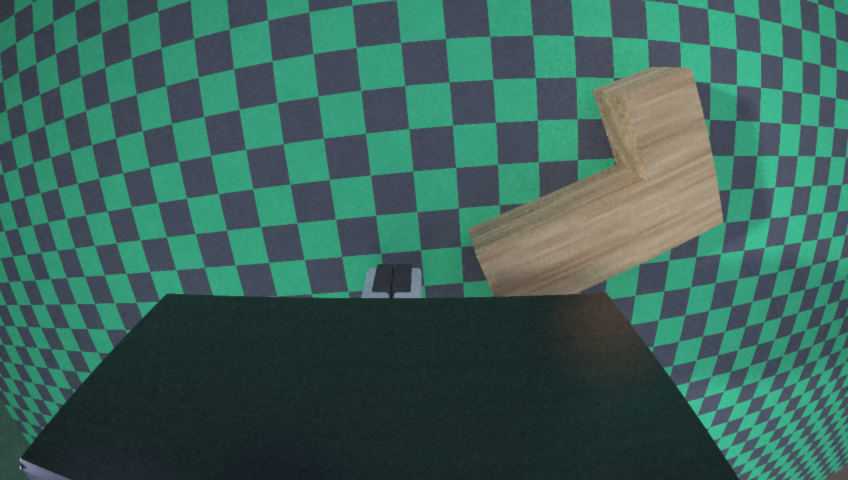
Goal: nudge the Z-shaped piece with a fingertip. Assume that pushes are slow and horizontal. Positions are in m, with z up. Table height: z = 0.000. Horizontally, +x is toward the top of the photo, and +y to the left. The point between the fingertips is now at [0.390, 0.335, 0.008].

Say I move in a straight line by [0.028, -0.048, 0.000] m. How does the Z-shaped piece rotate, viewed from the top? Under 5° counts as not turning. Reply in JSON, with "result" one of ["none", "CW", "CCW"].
{"result": "CW"}
